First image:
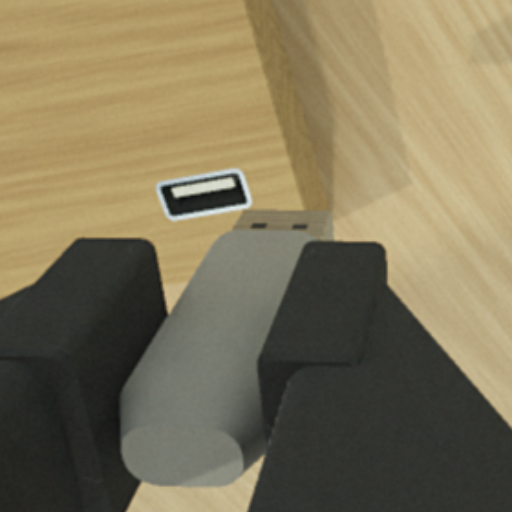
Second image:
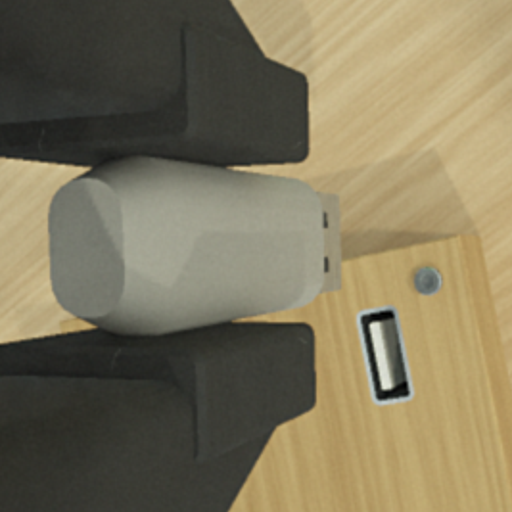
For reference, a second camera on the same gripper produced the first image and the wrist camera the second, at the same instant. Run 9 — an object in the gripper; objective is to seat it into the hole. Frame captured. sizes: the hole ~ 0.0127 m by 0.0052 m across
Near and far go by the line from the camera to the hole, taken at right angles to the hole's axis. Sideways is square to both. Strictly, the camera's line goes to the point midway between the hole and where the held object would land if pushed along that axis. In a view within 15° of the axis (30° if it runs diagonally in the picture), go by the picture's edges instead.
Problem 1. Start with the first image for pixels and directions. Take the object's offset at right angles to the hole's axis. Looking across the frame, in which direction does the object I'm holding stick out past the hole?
To the right.
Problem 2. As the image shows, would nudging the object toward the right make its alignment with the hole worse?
Yes
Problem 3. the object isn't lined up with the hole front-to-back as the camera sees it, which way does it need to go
back, away from the camera
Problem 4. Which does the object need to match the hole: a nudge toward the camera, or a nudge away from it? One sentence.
It needs a nudge away from the camera.
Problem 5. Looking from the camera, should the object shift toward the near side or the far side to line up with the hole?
Far side
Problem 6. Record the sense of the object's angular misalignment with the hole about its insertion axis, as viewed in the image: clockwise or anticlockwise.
clockwise
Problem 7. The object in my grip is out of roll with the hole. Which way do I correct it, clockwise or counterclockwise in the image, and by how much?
Counterclockwise, by 11°.
